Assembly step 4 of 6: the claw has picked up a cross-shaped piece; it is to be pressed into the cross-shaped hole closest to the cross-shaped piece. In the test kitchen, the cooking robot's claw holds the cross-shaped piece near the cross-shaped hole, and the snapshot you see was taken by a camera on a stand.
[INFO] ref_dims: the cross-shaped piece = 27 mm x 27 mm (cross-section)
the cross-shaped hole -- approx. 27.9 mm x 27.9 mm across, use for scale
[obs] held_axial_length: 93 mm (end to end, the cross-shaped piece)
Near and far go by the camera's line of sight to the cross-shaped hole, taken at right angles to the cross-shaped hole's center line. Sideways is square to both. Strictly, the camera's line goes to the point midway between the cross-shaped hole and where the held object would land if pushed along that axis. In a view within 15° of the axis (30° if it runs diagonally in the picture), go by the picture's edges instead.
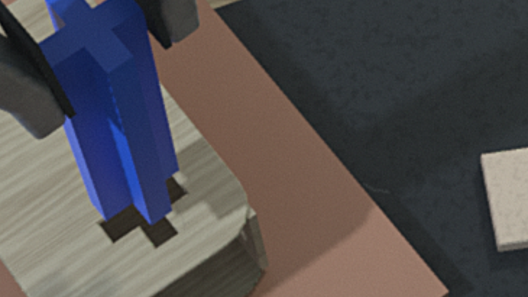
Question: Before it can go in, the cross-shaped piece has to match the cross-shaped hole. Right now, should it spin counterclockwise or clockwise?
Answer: clockwise

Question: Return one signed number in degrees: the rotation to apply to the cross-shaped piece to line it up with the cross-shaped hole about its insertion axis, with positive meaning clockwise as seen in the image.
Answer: 2

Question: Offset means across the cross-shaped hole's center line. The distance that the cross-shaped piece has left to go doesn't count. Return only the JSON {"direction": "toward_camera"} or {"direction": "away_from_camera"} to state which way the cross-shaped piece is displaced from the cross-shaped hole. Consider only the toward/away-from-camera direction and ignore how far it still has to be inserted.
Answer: {"direction": "toward_camera"}

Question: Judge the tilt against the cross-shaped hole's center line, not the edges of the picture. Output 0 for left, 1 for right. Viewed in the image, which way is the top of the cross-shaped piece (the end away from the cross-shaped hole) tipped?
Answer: 1

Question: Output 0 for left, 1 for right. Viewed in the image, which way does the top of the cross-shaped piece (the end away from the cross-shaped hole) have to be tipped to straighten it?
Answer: 0
